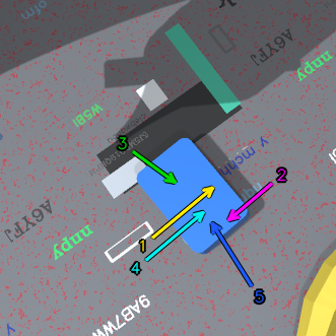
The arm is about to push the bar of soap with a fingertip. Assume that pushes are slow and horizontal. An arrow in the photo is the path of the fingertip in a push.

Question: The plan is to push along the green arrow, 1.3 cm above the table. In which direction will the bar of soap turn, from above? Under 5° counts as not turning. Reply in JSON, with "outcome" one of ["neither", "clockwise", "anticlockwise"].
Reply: {"outcome": "neither"}
